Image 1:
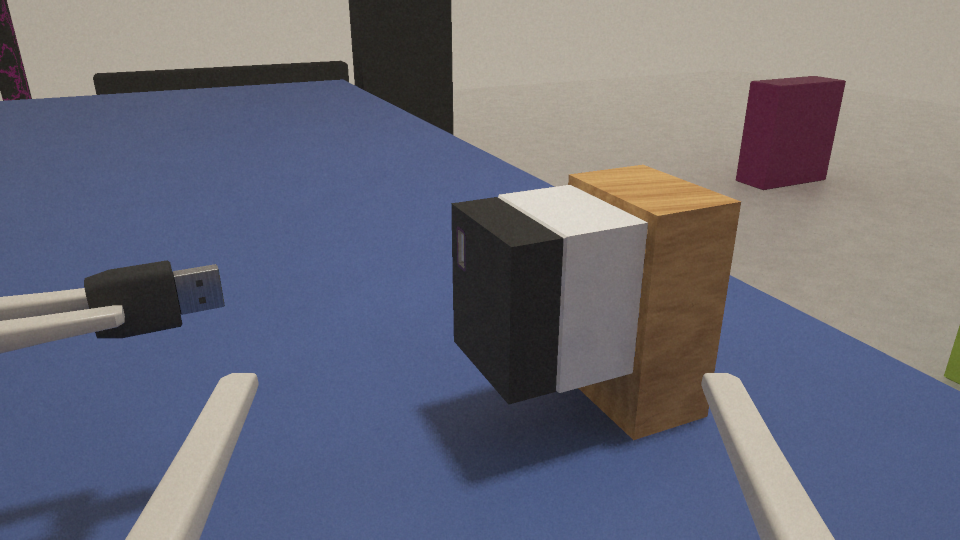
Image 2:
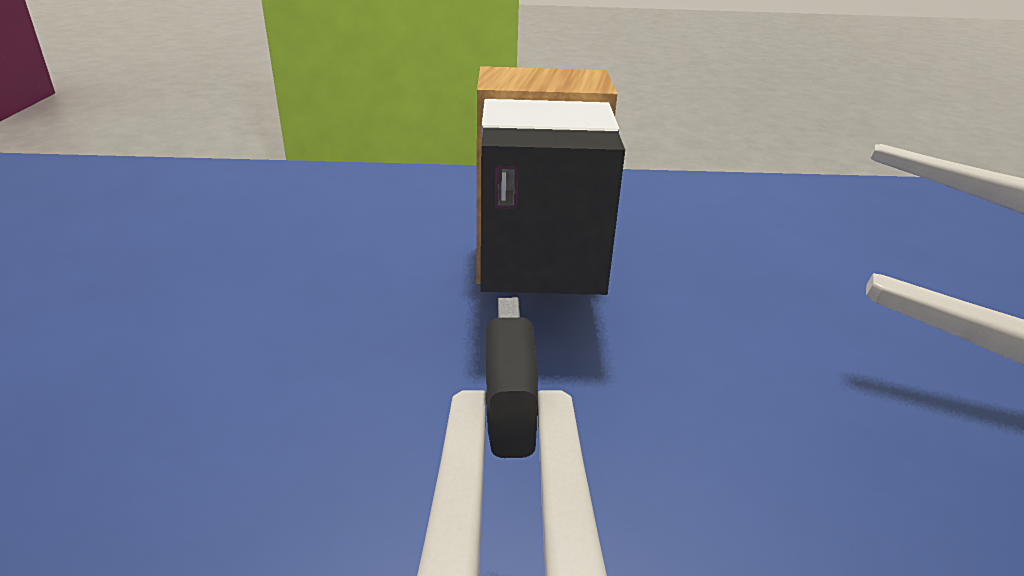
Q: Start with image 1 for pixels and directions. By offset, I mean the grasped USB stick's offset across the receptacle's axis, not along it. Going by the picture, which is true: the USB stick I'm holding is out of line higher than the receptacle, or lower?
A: higher

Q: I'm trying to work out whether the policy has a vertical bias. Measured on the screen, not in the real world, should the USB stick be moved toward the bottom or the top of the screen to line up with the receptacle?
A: Bottom

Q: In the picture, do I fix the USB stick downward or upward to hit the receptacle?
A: Fix it downward in the picture.

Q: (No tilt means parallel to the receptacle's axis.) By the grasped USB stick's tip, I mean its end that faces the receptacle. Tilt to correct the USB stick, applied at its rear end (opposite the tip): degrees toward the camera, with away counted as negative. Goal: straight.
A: -1.7°

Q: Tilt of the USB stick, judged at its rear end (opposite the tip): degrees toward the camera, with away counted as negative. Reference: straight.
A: 1.7°

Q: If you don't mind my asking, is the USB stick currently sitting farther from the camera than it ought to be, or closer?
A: closer

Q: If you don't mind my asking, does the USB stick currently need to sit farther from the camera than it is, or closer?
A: farther

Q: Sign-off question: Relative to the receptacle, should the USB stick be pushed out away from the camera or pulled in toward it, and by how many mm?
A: Out away from the camera, 1.5 mm
